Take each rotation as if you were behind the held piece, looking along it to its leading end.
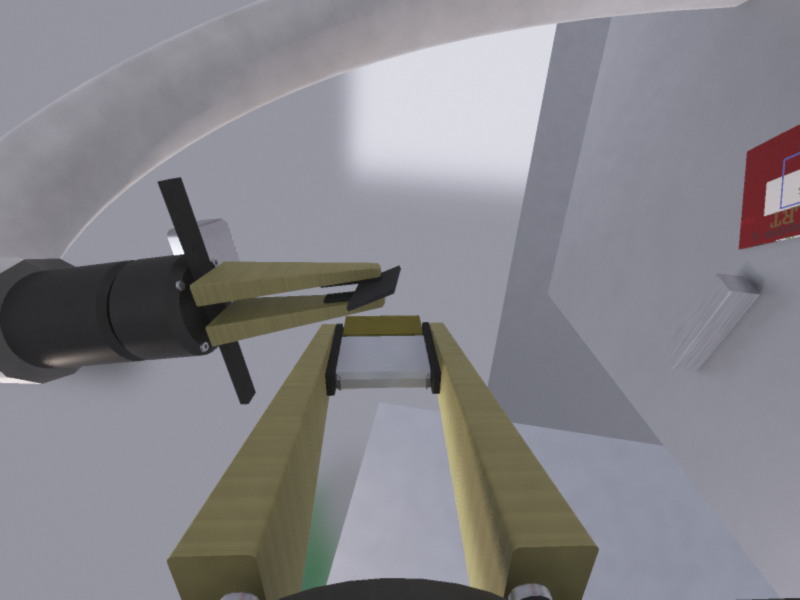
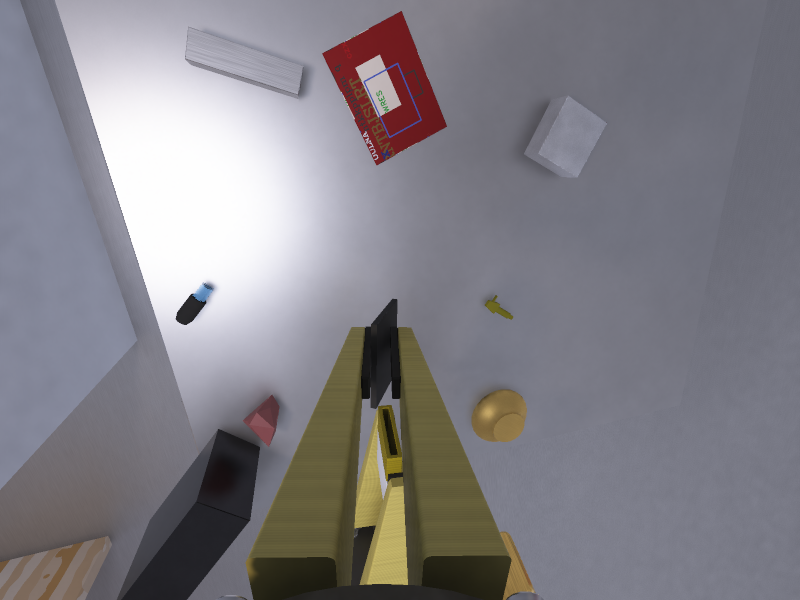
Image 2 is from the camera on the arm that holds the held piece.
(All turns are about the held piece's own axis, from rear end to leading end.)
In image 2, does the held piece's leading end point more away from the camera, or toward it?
away

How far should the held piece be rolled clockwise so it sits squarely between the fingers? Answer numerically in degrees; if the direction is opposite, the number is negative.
-18

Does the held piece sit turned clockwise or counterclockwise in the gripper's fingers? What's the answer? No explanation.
clockwise
